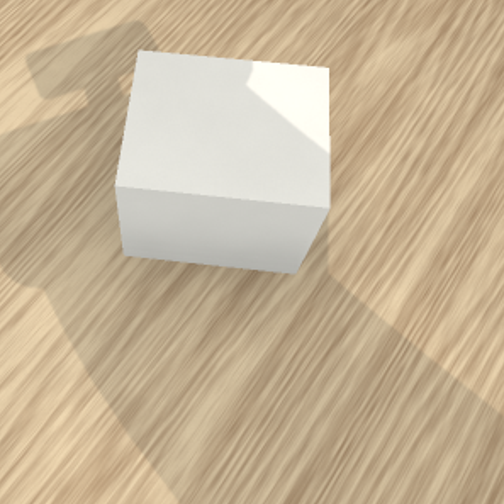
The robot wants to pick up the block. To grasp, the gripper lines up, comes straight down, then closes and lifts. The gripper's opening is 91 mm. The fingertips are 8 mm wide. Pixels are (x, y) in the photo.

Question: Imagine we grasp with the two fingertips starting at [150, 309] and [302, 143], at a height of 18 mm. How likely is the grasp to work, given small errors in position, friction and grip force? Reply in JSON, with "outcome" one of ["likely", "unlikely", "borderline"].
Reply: {"outcome": "unlikely"}
